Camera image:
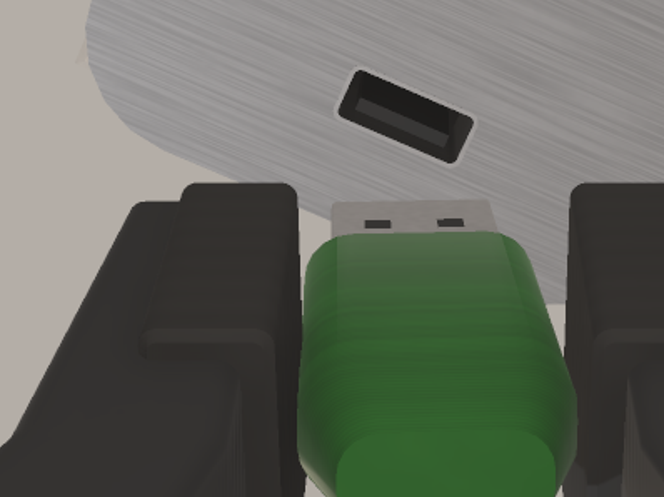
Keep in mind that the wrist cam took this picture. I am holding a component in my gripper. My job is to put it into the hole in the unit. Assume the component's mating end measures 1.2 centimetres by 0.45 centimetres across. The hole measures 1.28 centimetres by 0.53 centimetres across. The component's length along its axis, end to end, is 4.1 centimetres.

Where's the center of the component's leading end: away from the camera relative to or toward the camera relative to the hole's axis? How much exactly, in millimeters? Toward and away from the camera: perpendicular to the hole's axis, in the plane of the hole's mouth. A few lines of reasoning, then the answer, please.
Tip at (410, 227), hole at (405, 117)
Gap along the axis ≈ 36.0 mm
Pushed straight in, it lands at (415, 97)
Its miss has a component of 20.2 px toward the camera
Scale that way ≈ 9.8 px/mm
Offset = 20.2 / 9.8 = 2.1 mm
Final answer: toward, 2.1 mm

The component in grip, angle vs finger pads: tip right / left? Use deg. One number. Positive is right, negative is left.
-3

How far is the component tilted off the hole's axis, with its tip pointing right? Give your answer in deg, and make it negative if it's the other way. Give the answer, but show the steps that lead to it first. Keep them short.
Tip at (410, 227)
30 mm back along its center line: (434, 394)
If it were straight, that would be at (404, 411)
The difference has a component of 28.9 px right
At about 17.19 px/mm, that's 28.9 / 17.19 = 1.7 mm
Its tail end leans asin(1.7 / 30) = 3° that way, so its tip points left
Final answer: -3

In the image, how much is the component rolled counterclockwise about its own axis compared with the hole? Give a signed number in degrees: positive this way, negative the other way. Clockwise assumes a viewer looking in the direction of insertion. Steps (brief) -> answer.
Across its tip, its midline runs from (331, 229) to (489, 226)
Matched to the hole, that would run from (338, 198) to (482, 257)
So it's rolled about 24° counterclockwise
Final answer: 24

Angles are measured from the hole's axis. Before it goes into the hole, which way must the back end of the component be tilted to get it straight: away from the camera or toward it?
The back end must be tilted 2° away from the camera.

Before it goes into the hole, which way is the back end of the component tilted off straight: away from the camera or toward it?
The back end is tilted 2° toward the camera.
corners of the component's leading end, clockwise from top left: (331, 201), (489, 198), (488, 254), (332, 257)
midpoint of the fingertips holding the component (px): (433, 333)
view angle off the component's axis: 19°
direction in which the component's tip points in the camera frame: [-0.06, -0.19, 0.98]
